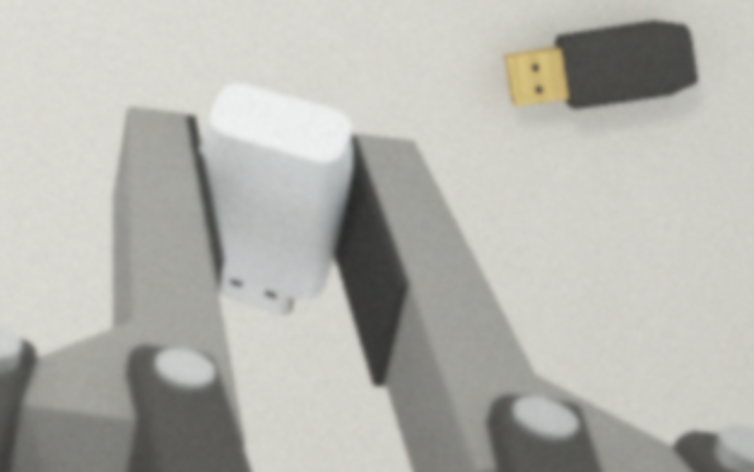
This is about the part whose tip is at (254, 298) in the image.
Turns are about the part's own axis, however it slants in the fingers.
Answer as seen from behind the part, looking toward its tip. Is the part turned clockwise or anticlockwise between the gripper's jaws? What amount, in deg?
Clockwise, 19 degrees
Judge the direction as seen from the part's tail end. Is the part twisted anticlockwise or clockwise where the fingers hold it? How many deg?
Clockwise, 19 degrees
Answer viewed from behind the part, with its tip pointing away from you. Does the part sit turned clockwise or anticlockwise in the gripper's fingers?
Clockwise
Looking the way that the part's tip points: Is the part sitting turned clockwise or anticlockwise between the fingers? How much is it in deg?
Clockwise, 19 degrees
